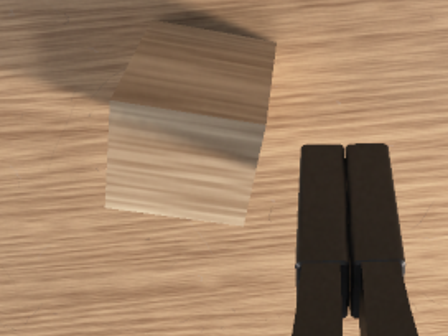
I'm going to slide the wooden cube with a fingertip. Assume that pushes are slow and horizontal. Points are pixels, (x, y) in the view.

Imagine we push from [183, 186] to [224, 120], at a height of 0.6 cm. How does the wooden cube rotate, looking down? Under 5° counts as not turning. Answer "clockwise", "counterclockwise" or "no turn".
counterclockwise

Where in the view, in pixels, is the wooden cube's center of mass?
[196, 119]

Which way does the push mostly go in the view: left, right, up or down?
up
